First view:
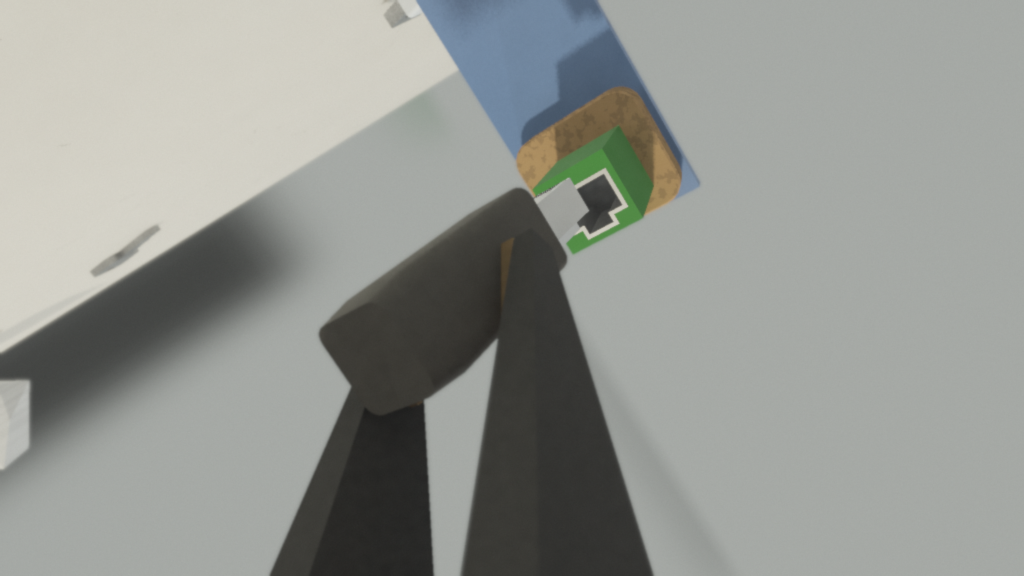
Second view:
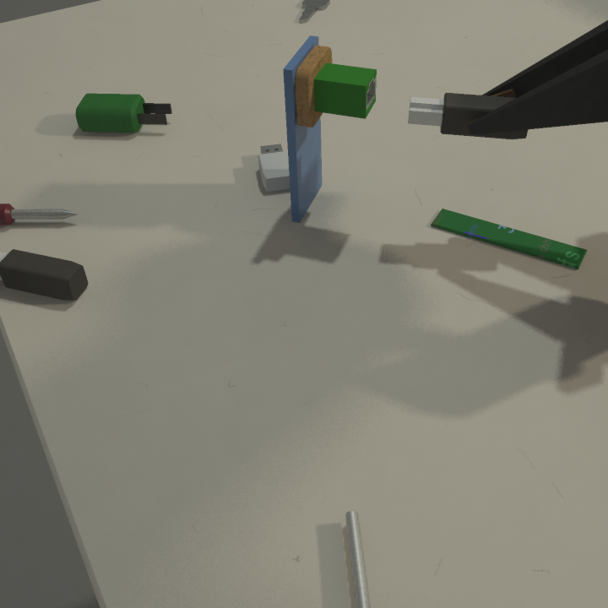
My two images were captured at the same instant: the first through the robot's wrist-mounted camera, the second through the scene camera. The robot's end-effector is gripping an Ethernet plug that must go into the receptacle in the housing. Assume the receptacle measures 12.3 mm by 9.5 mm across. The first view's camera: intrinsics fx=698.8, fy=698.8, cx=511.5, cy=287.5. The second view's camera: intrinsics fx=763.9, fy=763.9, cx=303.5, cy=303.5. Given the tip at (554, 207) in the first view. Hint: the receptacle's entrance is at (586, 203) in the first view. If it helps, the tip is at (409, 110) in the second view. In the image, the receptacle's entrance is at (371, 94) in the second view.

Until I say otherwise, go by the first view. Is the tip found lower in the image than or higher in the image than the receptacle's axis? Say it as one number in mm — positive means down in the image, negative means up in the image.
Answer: -4.6

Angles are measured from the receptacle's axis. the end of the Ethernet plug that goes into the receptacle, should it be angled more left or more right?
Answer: left

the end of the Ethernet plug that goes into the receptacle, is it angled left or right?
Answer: right

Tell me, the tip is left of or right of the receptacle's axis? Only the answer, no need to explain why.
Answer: left

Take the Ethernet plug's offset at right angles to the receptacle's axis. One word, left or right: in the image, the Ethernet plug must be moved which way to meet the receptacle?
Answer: right

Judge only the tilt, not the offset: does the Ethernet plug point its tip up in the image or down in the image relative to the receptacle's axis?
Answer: up

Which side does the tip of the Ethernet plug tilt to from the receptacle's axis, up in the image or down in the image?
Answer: up

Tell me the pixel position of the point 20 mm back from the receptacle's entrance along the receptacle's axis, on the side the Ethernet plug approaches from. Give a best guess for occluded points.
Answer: (567, 236)

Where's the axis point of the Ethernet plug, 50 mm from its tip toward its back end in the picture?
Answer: (388, 350)

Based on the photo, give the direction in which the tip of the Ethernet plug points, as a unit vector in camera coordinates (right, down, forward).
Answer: [0.45, -0.44, 0.78]

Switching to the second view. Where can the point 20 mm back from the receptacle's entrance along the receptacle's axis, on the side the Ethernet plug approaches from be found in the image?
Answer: (414, 100)

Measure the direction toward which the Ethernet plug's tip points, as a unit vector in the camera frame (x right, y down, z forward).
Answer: [-0.99, -0.10, 0.10]

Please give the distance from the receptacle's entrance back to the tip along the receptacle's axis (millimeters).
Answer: 18.1 mm

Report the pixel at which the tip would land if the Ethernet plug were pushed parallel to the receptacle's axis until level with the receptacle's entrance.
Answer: (370, 105)

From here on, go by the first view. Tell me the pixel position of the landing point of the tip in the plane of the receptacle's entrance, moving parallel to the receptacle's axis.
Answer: (573, 180)
